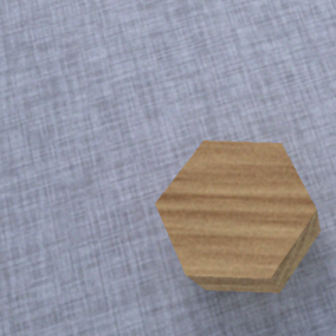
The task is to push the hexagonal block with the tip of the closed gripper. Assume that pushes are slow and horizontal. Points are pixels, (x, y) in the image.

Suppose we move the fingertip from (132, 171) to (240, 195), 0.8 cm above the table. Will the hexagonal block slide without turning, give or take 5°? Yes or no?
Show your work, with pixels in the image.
In the image, it goes mostly right.
The center of mass is at (242, 218).
The push's line passes above the center of mass.
Pushing right, above the center of mass, turns it clockwise.
Answer: No
